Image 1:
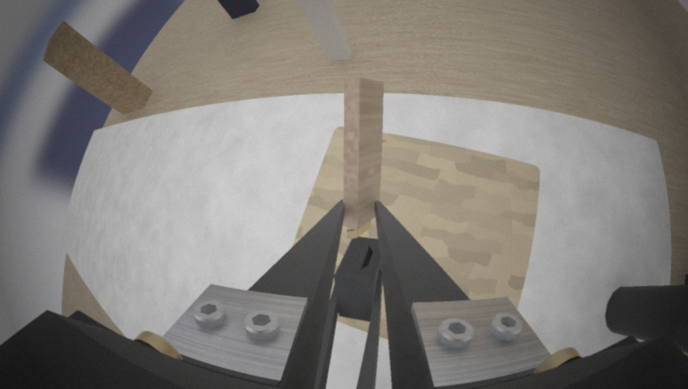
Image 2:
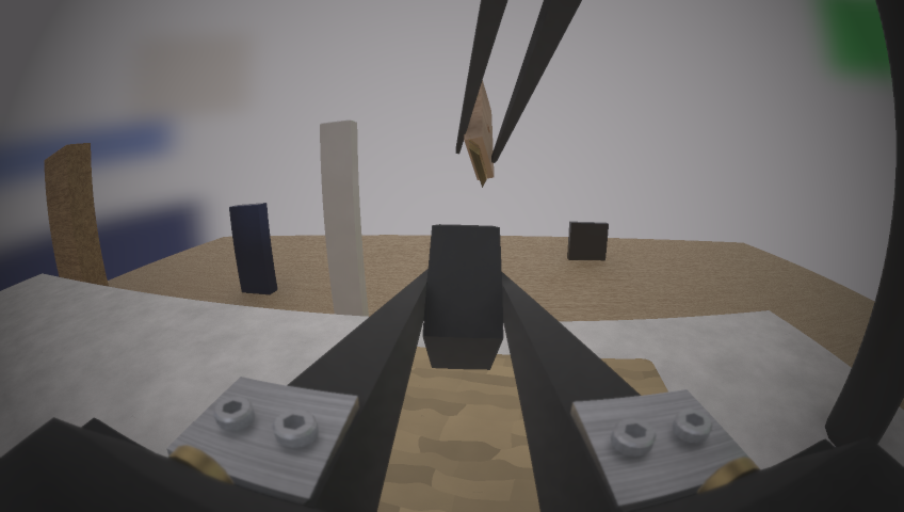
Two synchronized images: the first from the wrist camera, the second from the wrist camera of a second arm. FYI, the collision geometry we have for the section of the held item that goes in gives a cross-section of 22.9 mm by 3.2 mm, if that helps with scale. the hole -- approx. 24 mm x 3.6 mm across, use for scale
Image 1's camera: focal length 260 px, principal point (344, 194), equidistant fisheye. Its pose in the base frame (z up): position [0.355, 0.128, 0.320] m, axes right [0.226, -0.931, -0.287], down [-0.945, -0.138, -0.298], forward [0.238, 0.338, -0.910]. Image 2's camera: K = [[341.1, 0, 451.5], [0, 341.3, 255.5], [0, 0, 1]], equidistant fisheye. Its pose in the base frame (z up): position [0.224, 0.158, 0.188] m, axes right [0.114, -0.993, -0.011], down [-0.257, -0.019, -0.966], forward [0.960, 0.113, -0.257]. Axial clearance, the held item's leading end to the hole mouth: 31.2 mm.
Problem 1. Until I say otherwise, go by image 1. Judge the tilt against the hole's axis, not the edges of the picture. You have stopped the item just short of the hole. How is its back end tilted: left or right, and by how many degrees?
Right, 4°

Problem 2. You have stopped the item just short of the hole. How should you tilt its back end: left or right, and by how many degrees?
Left, 4°

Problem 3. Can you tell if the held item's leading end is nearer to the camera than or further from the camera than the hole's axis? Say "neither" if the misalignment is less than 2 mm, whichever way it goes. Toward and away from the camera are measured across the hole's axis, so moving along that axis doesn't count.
Nearer

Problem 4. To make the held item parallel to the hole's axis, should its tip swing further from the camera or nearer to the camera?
Further

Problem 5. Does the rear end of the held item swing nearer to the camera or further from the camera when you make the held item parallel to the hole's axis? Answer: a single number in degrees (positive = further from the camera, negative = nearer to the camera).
-7

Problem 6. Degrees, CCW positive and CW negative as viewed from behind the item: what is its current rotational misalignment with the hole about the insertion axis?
-17°

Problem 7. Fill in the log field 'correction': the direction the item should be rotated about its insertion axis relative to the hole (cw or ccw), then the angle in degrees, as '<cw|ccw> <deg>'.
ccw 17

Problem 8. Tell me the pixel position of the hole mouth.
(368, 257)

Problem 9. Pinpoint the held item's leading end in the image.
(361, 231)

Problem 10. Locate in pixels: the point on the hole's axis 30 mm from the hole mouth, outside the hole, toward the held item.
(367, 218)

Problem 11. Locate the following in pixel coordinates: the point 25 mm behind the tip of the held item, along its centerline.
(363, 186)

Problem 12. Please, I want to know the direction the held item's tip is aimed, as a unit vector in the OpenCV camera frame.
[-0.01, 0.94, 0.33]

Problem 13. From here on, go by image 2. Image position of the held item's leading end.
(479, 168)

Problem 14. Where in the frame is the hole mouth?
(476, 250)

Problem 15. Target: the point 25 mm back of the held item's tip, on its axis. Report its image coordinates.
(480, 138)

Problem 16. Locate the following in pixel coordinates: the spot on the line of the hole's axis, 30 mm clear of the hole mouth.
(476, 195)

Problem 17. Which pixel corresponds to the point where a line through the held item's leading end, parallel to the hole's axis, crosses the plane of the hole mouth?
(480, 226)

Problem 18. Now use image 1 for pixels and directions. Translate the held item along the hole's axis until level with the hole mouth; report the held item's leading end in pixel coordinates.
(362, 274)

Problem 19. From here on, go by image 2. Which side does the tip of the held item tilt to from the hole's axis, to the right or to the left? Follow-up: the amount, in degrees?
1° left

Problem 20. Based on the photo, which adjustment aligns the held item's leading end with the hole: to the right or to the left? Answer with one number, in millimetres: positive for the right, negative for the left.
-1.4

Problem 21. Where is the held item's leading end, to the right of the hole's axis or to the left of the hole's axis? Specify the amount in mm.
1.4 mm right
